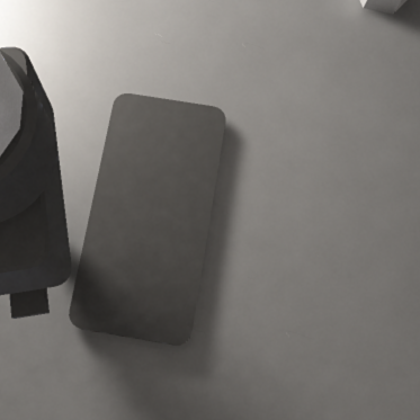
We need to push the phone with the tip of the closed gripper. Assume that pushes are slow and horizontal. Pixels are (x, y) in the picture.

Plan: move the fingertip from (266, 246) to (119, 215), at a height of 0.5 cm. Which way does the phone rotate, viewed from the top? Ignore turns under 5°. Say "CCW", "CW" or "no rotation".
CW
